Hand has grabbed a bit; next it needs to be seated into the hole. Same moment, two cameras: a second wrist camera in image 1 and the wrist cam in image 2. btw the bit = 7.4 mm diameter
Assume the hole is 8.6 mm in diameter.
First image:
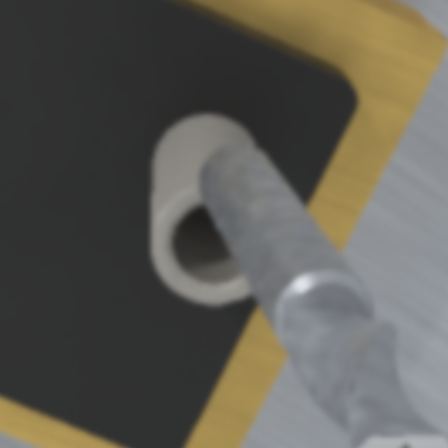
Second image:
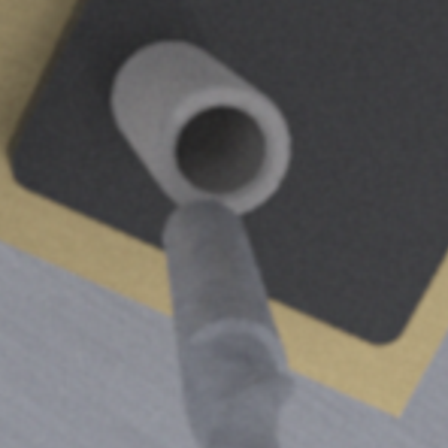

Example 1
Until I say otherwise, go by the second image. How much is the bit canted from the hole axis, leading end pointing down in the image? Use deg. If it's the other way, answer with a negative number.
+0.2
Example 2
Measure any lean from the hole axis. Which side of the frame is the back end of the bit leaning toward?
Left
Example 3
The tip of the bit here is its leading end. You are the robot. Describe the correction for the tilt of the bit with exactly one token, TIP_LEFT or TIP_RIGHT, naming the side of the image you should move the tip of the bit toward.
TIP_LEFT
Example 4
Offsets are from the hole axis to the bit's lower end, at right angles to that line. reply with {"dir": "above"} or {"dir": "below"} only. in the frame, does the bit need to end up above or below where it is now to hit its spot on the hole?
{"dir": "above"}
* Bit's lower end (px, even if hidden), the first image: (234, 178)
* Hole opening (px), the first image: (215, 245)
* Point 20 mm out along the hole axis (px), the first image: (223, 321)
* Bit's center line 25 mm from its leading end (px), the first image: (291, 266)
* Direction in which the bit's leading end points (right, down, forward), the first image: [-0.13, -0.27, 0.95]
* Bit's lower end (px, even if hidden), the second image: (203, 235)
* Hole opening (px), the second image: (221, 151)
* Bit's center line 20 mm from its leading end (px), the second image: (218, 300)
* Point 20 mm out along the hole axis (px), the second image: (272, 203)
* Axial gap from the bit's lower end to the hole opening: 2.1 mm
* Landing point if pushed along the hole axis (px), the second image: (199, 229)
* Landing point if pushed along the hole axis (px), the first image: (233, 172)
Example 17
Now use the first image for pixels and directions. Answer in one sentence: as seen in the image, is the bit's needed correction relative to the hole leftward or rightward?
Its needed correction is leftward.
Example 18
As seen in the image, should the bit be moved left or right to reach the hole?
Left
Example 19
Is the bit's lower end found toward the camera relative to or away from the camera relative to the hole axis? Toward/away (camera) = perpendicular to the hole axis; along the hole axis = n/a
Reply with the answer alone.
Toward
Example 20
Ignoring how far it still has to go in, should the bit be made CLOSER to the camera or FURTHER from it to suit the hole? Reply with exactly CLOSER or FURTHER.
FURTHER
